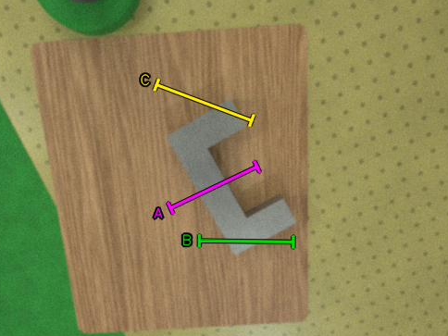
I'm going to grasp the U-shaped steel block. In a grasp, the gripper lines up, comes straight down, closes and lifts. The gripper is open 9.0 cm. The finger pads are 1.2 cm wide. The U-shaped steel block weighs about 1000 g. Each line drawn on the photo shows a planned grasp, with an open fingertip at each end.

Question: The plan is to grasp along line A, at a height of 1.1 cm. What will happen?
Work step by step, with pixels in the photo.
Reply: Open fingertips: (170, 208) and (256, 166)
Way in: clear.
The fingers overlap it by 1.3 cm from their tips.
Width at the pads: 2.6 cm
Once gripped, the pads press on it head-on.
Weight: about 1000 g
Center of mass: (226, 182), 1.3 cm horizontally from the middle of where it's gripped
The pads can hold that.
Answer: It's held firmly, and lifts cleanly.
